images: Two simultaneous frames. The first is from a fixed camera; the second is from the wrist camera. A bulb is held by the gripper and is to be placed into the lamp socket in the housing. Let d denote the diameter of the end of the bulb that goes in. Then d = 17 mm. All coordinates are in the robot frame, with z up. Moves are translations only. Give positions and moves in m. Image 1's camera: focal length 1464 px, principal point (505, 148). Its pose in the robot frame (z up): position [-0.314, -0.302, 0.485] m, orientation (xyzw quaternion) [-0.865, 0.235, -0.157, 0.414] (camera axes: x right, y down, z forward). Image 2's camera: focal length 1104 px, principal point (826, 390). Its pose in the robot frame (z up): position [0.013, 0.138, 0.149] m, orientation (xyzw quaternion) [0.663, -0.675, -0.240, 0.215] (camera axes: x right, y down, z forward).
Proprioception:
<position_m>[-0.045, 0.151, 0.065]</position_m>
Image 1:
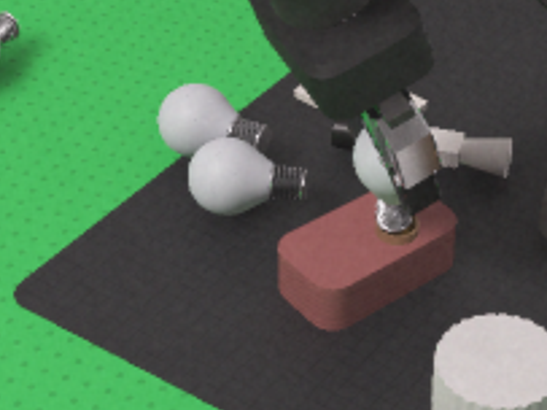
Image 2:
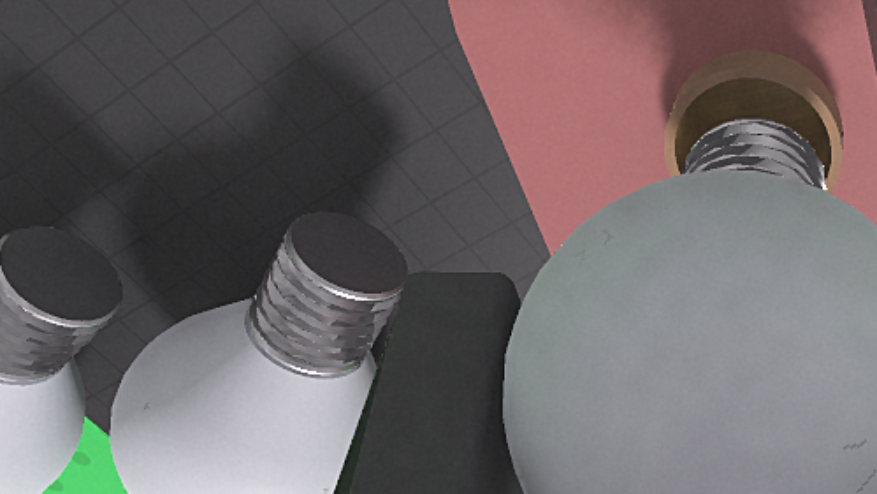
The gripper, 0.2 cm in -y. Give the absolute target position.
[-0.045, 0.149, 0.065]

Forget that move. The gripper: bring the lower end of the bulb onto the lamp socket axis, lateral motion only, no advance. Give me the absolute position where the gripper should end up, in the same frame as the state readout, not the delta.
[-0.043, 0.151, 0.065]
